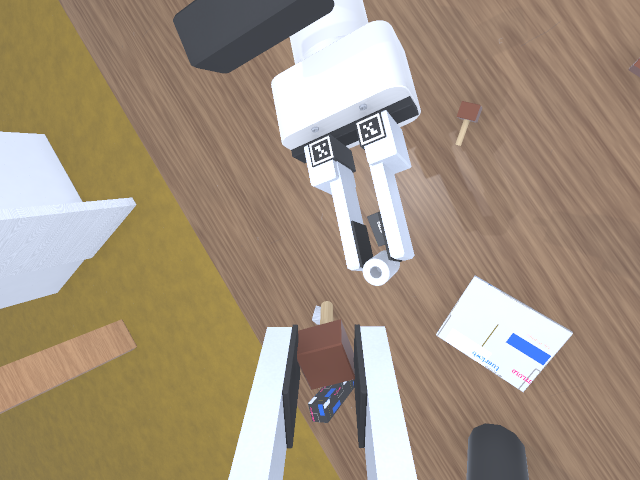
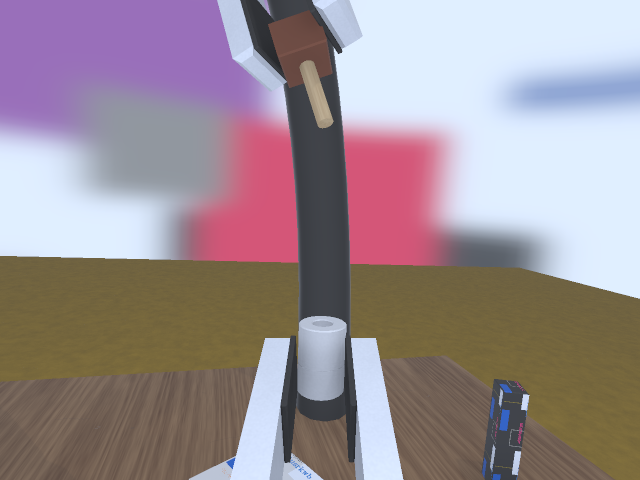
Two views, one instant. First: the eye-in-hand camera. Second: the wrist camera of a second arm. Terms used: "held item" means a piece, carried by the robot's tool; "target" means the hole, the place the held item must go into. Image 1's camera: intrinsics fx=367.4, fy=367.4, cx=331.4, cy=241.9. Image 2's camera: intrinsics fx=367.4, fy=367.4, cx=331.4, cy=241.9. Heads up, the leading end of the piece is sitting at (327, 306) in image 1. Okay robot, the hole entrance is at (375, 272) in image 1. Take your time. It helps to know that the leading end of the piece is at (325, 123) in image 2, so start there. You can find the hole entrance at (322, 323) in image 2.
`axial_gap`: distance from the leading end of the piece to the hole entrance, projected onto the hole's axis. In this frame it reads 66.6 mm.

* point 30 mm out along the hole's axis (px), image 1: (357, 287)
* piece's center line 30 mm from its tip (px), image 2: (301, 47)
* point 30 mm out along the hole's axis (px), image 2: (326, 236)
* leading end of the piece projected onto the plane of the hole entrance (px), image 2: (318, 325)
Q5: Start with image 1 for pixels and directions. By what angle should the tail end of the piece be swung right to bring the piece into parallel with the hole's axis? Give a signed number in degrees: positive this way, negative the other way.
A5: -24
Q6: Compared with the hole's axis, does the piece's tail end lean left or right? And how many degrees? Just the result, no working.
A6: right, 24 deg
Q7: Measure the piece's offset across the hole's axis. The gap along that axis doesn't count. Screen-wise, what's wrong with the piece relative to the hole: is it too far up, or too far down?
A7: It's too far up on the screen.
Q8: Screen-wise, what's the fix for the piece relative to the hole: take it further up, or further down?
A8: Take it further down on the screen.
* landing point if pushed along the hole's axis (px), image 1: (376, 266)
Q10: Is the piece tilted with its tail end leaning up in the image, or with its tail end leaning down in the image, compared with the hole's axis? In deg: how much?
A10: down, 12 deg
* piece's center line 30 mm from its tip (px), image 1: (326, 356)
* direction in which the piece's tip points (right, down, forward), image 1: [0.00, -0.41, 0.91]
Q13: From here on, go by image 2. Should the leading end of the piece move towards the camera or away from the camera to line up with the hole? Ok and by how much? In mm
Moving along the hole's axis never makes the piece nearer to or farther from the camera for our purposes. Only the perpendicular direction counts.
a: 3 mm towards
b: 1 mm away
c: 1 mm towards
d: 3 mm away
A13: d
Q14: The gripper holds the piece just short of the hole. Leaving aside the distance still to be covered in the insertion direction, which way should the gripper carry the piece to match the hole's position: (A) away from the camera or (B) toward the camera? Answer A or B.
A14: A
